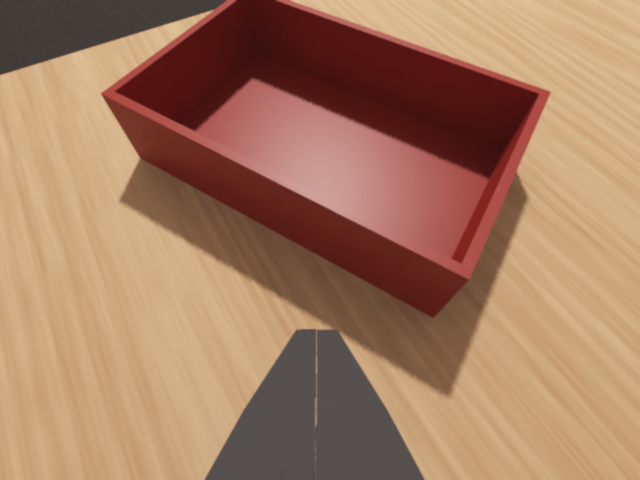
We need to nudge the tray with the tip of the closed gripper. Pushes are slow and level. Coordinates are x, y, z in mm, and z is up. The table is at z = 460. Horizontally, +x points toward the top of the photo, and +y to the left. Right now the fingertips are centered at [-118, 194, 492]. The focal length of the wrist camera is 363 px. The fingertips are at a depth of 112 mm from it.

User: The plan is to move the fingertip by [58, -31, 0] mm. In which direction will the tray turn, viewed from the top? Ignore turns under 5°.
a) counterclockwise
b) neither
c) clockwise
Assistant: a

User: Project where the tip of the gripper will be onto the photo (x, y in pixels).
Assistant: [398, 186]

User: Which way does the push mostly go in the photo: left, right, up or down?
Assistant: up

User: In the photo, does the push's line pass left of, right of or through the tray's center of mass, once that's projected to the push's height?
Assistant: Right of it

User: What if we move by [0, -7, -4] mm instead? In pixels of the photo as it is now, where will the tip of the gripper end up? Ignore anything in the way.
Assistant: [339, 339]

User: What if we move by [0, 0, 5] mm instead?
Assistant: [316, 330]

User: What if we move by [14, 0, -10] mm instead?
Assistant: [316, 302]

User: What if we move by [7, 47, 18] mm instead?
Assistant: [146, 289]

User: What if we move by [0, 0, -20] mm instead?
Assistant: [316, 349]

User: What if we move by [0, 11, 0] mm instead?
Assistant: [281, 334]

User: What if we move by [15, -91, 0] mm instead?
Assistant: [591, 290]
